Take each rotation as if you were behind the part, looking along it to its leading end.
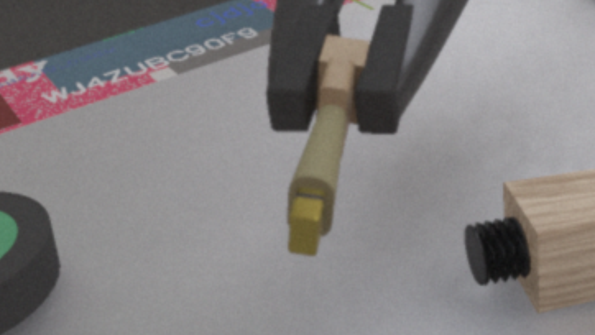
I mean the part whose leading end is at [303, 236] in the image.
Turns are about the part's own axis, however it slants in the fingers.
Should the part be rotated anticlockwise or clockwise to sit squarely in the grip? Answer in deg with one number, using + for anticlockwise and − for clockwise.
-9.5

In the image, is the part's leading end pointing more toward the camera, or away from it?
toward

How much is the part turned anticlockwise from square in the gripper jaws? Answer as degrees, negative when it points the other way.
9.5
